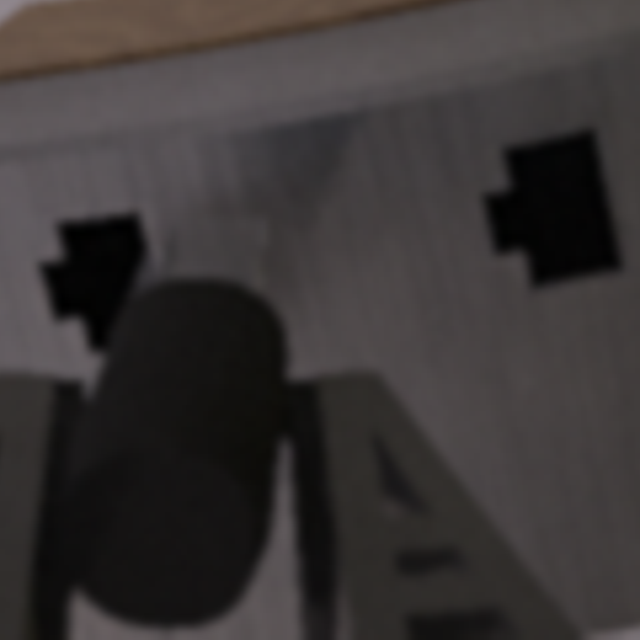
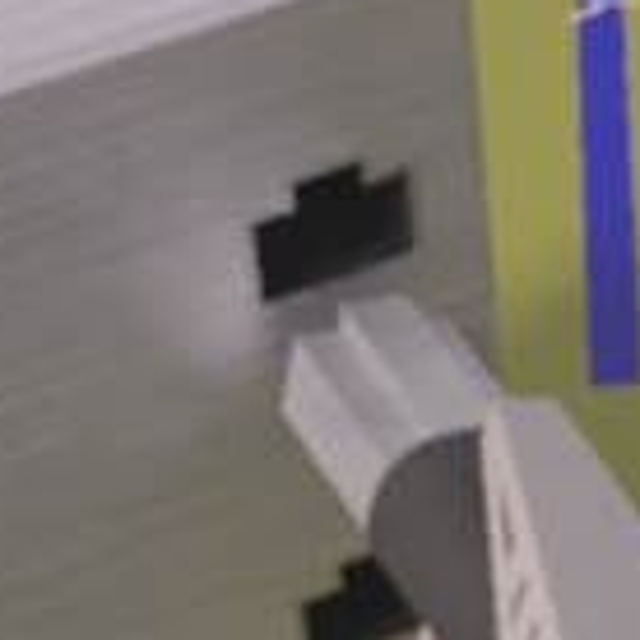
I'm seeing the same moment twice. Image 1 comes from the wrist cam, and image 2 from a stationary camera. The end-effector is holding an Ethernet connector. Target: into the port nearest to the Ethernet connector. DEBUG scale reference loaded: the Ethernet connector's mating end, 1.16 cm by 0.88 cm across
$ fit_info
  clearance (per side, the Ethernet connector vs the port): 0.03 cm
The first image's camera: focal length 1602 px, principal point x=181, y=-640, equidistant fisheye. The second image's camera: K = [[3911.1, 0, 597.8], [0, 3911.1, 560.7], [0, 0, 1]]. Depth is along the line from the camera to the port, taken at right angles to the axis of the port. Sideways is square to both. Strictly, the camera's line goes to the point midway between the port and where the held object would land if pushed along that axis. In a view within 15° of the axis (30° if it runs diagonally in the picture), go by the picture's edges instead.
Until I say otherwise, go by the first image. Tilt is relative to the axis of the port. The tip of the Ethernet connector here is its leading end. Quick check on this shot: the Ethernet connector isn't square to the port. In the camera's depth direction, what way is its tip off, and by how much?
Away from the camera, 3.3°
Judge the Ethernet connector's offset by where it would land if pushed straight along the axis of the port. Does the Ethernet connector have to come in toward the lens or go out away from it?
out
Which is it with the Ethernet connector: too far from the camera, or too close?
Too close to the camera, 5.6 mm.
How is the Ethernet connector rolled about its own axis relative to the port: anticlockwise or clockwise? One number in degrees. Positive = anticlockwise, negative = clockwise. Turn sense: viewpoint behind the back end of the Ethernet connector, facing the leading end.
-13.0
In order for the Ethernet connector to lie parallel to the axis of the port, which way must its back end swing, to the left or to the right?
left
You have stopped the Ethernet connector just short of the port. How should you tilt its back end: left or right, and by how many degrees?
Left, 4.4°
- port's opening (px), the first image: x=114, y=284
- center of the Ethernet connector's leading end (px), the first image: x=221, y=283
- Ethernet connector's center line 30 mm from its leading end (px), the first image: x=177, y=471
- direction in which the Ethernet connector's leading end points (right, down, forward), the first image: [0.11, 0.18, 0.98]
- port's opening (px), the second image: x=334, y=237
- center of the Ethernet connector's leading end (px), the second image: x=360, y=358
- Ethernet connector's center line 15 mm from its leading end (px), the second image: x=455, y=489
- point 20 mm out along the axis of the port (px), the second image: x=463, y=389
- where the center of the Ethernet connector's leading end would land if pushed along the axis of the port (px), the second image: x=345, y=340
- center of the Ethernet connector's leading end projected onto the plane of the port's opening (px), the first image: x=227, y=271
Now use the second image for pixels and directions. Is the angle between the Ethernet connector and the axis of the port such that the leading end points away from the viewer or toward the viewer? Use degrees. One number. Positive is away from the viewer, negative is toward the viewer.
-4.9
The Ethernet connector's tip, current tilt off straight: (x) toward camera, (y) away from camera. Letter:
x
